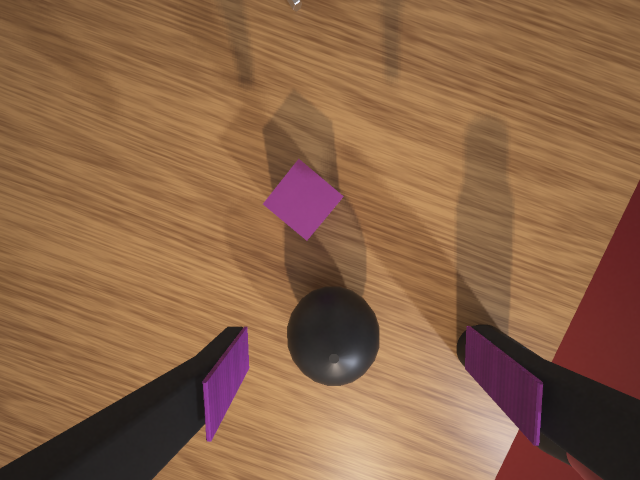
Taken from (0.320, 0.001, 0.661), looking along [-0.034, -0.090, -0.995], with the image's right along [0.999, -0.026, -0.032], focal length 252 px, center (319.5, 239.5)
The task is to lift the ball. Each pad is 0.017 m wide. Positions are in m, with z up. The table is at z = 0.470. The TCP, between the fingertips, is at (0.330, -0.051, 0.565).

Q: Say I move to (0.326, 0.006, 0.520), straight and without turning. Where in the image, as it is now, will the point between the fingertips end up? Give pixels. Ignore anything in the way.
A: (337, 206)

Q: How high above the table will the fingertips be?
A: 0.050 m

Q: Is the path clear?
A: Yes
